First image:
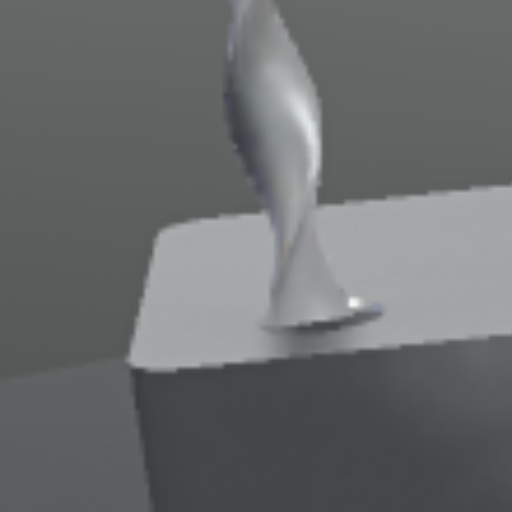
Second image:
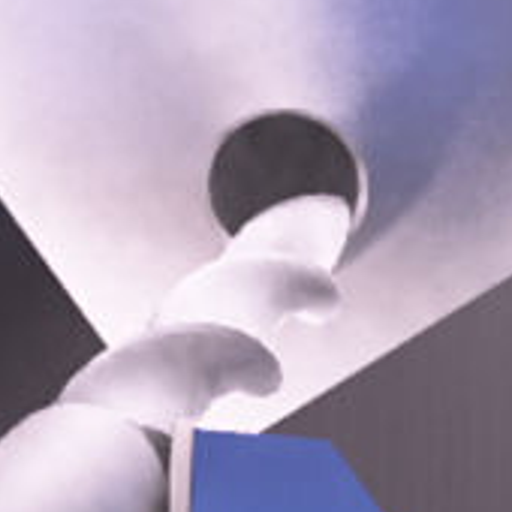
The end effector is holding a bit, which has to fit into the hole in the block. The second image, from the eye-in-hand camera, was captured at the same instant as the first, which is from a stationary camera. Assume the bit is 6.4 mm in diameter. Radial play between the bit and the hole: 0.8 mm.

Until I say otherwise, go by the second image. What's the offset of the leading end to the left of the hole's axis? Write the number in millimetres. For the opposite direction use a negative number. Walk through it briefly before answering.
Leading end at (311, 248), hole at (283, 188)
Gap along the axis ≈ 0.5 mm
Pushed straight in, it lands at (311, 245)
Its miss has a component of 32.5 px to the right
Scale that way ≈ 18.93 px/mm
Offset = 32.5 / 18.93 = 1.7 mm
=> -1.7
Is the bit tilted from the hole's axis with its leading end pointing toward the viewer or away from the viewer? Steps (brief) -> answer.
Leading end at (311, 248)
30 mm back along its center line: (189, 377)
If it were straight, that would be at (298, 489)
The difference has a component of 95.1 px toward the viewer
At about 22.59 px/mm, that's 95.1 / 22.59 = 4.2 mm
Its back end leans asin(4.2 / 30) = 8° that way, so its leading end points away from the viewer
=> Away
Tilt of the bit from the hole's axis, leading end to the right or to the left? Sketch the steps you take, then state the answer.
Leading end at (311, 248)
30 mm back along its center line: (189, 377)
If it were straight, that would be at (298, 489)
The difference has a component of 116.6 px to the left
At about 24.15 px/mm, that's 116.6 / 24.15 = 4.8 mm
Its back end leans asin(4.8 / 30) = 9° that way, so its leading end points to the right
=> Right
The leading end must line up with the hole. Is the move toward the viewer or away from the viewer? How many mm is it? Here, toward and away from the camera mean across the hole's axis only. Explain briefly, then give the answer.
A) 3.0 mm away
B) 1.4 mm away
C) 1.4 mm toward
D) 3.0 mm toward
The second image: leading end at (311, 248), hole at (283, 188)
The first image: leading end at (311, 322), hole at (321, 316)
Let g be the gap along the axis, d the offset away from the second image's camera, and s the offset to the right in the second image
s ≈ 1.7 mm
In the second image it looks 3.0 mm out along the axis: 0.31 g + 0.95 d - 0.02 s = 3.0
In the first image it looks -0.3 mm out along the axis: 0.97 g - 0.17 d - 0.15 s = -0.3
Solving: g = 0.5 mm, d = 3.0 mm
=> D
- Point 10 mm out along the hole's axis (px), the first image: (298, 171)
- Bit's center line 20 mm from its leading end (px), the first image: (256, 26)
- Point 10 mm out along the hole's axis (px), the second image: (277, 252)
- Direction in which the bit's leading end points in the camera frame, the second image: [0.22, -0.05, 0.97]
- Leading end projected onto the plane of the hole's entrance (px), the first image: (312, 329)
